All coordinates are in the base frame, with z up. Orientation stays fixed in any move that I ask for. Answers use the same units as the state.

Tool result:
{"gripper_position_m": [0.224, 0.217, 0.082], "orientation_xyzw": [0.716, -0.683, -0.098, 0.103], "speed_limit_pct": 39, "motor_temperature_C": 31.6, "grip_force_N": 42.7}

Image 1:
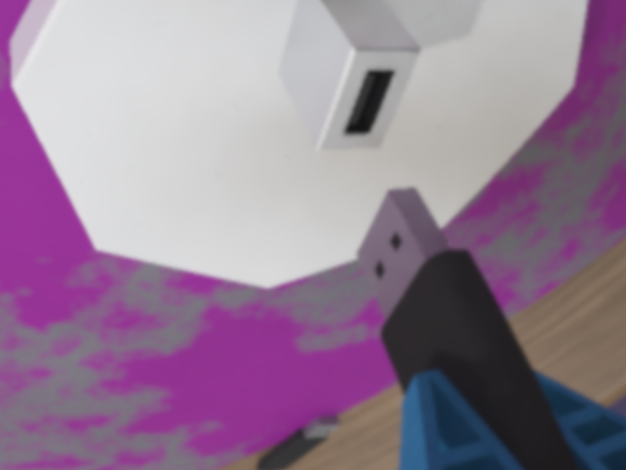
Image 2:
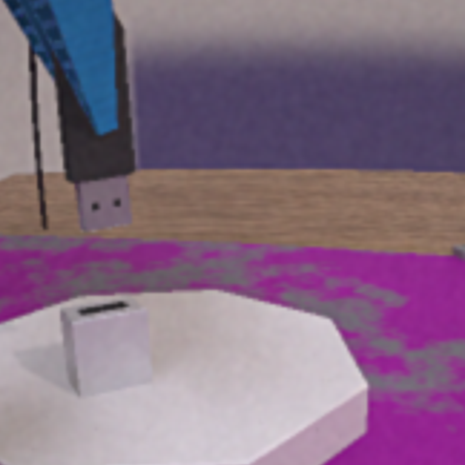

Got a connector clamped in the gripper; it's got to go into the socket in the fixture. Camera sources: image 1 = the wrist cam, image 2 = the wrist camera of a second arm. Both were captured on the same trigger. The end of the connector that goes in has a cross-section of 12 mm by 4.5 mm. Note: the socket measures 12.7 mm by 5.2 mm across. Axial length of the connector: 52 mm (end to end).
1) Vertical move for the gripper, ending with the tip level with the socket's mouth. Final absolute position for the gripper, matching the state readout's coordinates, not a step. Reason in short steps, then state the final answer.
Now at [0.224, 0.217, 0.082]
Move by [0.000, 0.000, -0.023]
x: 0.224 + 0.000 = 0.224
y: 0.217 + 0.000 = 0.217
z: 0.082 - 0.023 = 0.059
Final answer: [0.224, 0.217, 0.059]

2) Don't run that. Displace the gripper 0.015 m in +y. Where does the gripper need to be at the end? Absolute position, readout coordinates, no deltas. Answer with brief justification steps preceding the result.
Now at [0.224, 0.217, 0.082]
Move by [0.000, 0.015, 0.000]
x: 0.224 + 0.000 = 0.224
y: 0.217 + 0.015 = 0.232
z: 0.082 + 0.000 = 0.082
Final answer: [0.224, 0.232, 0.082]
